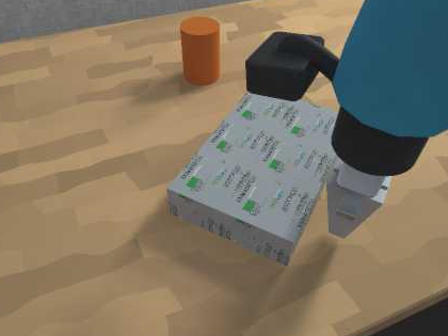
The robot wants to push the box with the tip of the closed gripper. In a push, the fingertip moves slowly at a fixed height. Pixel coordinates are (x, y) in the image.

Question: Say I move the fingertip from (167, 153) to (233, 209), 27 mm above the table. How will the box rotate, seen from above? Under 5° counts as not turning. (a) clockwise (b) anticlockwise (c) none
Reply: b
